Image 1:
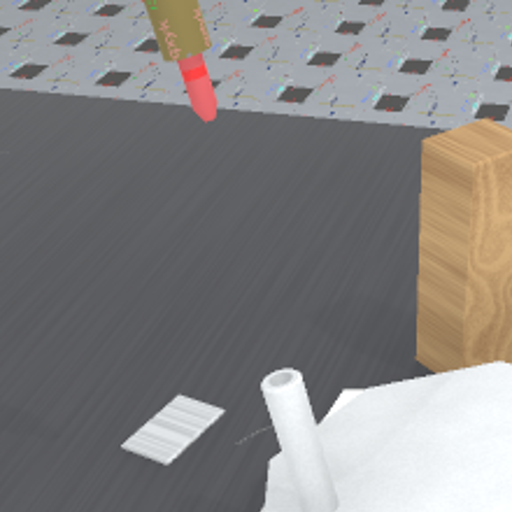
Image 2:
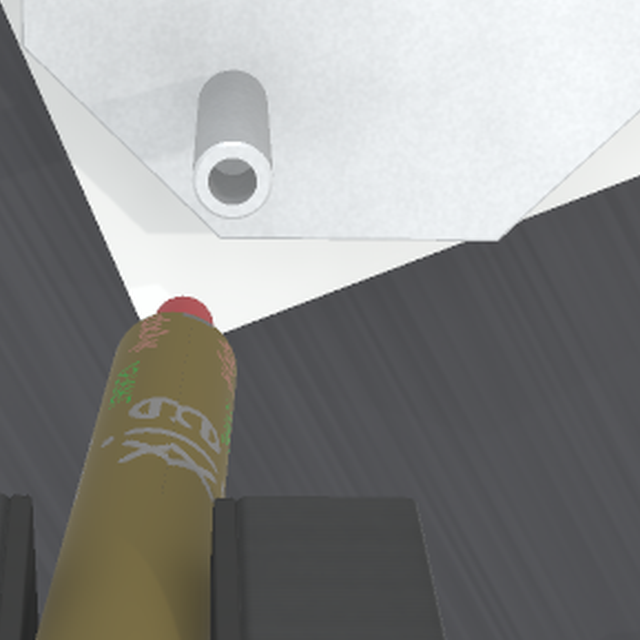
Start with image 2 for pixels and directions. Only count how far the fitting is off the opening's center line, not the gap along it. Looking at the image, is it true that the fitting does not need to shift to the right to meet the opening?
No
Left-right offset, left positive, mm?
4 mm
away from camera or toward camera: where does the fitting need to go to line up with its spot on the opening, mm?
away from camera, 4 mm
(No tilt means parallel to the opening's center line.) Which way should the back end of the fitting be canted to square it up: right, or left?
It should be canted right.
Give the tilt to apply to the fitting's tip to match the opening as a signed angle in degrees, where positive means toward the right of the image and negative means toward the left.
-2.3°
